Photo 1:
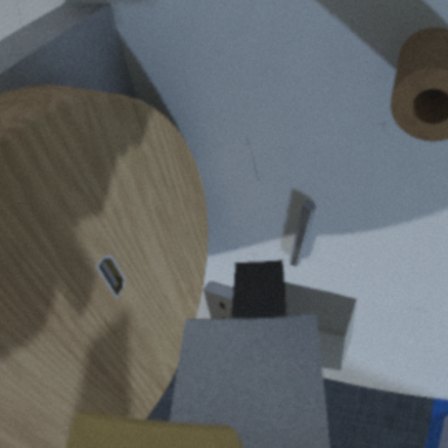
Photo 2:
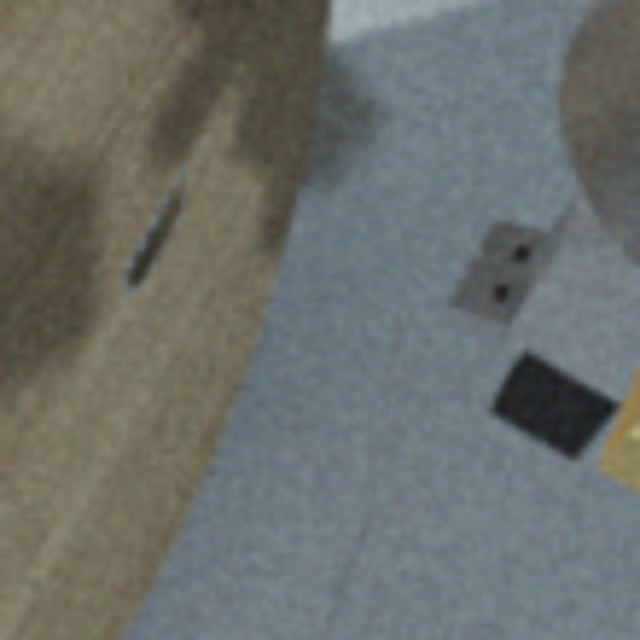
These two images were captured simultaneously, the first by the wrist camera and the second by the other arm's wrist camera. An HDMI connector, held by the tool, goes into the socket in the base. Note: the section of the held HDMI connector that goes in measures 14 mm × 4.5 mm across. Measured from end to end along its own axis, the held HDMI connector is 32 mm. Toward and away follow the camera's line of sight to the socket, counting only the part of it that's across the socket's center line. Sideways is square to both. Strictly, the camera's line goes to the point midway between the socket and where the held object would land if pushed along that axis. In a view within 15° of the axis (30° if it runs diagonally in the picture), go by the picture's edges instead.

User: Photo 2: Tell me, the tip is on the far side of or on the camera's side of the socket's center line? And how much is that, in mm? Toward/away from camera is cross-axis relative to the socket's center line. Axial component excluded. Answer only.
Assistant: Far side, 3.9 mm
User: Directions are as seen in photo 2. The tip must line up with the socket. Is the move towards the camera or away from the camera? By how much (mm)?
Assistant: Towards, 3.9 mm
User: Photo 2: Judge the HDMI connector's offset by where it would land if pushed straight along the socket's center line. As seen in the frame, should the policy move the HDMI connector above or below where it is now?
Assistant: Below
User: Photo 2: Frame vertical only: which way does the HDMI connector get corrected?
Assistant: Toward the bottom
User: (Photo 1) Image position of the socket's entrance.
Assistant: [112, 275]
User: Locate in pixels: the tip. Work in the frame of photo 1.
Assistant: [211, 300]
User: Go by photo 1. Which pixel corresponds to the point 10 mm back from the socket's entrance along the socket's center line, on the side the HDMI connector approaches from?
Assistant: [141, 287]
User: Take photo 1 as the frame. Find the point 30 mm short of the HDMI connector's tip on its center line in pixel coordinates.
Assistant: [339, 334]
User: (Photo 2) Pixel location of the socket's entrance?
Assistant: [156, 236]
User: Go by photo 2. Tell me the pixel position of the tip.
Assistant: [470, 276]
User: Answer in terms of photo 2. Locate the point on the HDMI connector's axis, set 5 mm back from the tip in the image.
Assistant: [516, 290]
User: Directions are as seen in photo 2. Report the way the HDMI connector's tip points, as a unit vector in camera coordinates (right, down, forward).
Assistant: [-0.92, -0.29, 0.25]
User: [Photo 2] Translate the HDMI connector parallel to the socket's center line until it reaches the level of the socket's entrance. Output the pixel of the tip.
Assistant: [181, 194]
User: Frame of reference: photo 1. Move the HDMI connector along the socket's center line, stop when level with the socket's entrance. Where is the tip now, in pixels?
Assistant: [104, 261]
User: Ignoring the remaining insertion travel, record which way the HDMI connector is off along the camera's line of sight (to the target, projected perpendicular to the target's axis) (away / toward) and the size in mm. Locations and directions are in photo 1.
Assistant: Toward, 5.7 mm
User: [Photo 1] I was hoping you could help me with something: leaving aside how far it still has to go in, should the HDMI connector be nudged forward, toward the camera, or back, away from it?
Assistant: back
